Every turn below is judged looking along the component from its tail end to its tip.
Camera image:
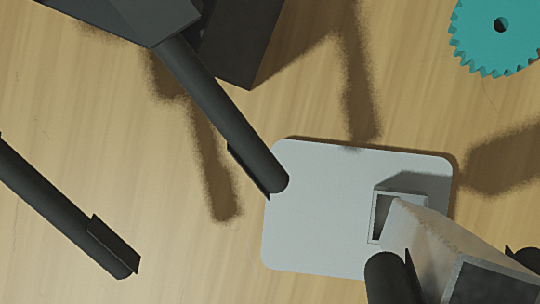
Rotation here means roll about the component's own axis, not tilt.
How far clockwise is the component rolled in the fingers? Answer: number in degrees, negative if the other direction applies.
20
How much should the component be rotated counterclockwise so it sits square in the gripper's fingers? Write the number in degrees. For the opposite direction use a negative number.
20
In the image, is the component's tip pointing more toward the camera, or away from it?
away
